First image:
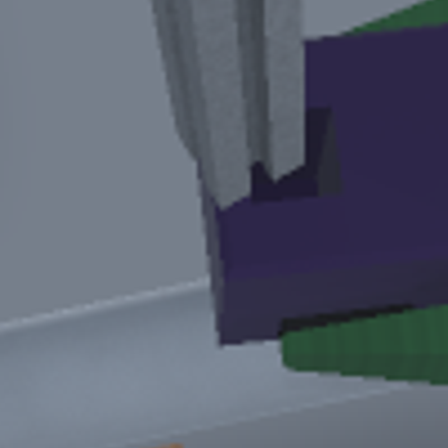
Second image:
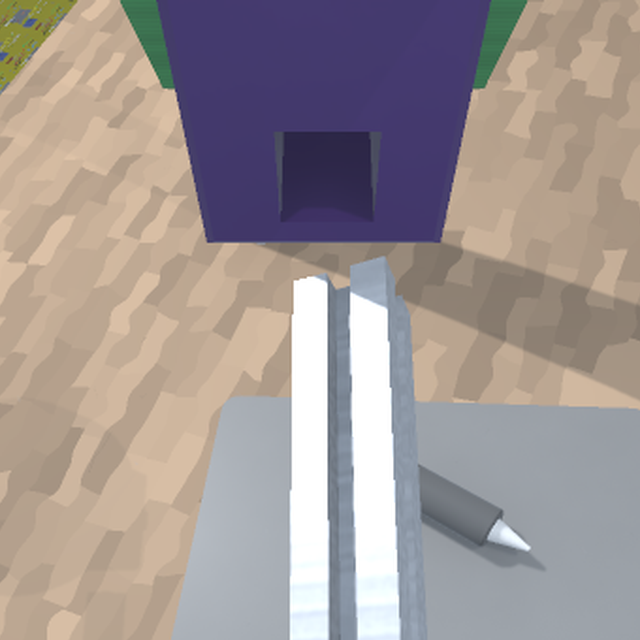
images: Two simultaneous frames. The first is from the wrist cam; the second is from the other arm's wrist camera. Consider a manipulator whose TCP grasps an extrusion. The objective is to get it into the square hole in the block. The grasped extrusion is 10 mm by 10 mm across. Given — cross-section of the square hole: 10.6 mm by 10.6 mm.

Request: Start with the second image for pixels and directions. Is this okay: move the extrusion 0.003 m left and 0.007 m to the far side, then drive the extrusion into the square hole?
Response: Not yet. That move goes the wrong way. Swing the extrusion's rear end 5° to the near side, pivoting on its tip. Turn it 22° clockwise, as seen from its rear end. Shift the extrusion 0.003 m left and 0.007 m to the near side. Then slide it straight in.
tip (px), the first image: (239, 148)
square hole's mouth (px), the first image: (291, 154)
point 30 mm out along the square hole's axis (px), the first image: (314, 20)
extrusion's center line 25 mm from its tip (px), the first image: (228, 35)
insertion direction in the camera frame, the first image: [0.02, 0.15, 0.99]
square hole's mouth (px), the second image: (327, 180)
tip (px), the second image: (354, 299)
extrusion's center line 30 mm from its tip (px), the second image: (360, 563)
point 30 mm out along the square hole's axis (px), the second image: (328, 422)
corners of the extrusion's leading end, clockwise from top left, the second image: (293, 282), (384, 255), (410, 314), (328, 335)
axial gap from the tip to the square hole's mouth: 0.010 m
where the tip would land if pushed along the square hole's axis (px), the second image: (352, 231)
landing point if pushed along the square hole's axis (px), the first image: (236, 185)
